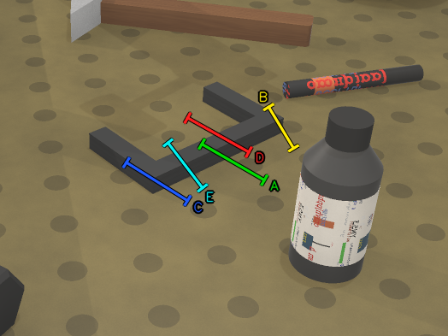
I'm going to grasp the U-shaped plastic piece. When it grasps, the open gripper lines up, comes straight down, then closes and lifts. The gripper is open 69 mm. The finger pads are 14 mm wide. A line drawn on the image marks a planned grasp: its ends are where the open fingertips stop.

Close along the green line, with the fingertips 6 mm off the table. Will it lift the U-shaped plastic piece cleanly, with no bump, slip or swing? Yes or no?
Yes
